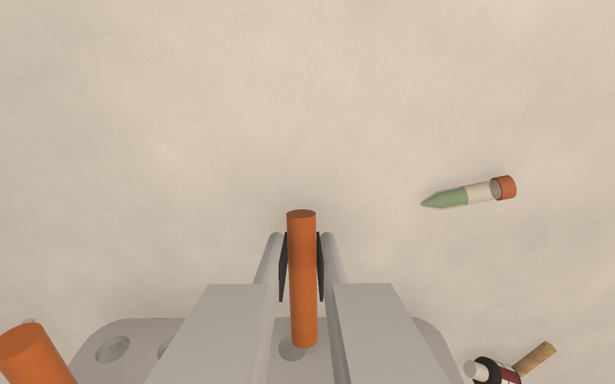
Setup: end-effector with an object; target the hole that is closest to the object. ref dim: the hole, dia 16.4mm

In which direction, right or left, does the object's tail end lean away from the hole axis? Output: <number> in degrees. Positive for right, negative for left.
-1
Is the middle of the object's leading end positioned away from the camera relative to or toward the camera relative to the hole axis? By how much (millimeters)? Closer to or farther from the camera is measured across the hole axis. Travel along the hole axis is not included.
away, 3.5 mm
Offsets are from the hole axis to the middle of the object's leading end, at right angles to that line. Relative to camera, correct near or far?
Near
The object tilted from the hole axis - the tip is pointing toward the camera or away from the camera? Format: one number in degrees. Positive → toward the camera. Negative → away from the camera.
+16
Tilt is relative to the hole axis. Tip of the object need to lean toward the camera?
No
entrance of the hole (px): (292, 347)
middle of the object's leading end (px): (304, 338)
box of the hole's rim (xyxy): [278, 334, 307, 361]
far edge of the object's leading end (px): (304, 329)
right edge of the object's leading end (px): (317, 337)
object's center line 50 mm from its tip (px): (302, 257)
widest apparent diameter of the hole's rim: 29 px
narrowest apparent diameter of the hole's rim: 27 px
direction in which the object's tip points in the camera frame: [0.02, 0.97, 0.23]
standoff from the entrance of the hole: 2.2 mm
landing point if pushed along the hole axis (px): (304, 341)
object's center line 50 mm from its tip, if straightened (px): (305, 272)
